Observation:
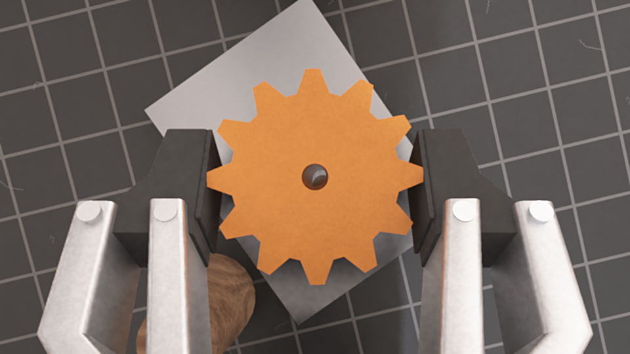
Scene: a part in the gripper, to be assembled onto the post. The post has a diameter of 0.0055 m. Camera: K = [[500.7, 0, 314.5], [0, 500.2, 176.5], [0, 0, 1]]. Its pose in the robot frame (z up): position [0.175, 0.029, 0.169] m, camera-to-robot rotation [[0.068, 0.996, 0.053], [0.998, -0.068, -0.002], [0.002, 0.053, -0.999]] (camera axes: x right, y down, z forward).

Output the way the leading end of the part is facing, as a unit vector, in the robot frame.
[0.03, 0.00, -1.00]
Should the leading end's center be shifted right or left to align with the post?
Right
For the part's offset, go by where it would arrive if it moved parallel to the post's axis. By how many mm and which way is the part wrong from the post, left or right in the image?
2 mm left
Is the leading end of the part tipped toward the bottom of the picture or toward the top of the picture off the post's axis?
Down
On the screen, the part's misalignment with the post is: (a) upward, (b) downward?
(a) upward
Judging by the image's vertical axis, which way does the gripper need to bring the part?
Down
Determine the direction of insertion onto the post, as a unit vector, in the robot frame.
[0.00, 0.00, -1.00]
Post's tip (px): (322, 185)
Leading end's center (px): (315, 175)
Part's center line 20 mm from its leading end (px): (315, 176)
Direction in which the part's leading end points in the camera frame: [0.00, -0.02, 1.00]
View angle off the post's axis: 4 degrees
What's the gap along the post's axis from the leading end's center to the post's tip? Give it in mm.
Can't tell exactly from nearly end-on: probably 0 to 8 mm. A side view would help.
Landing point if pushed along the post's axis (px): (314, 175)
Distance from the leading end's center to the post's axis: 3 mm
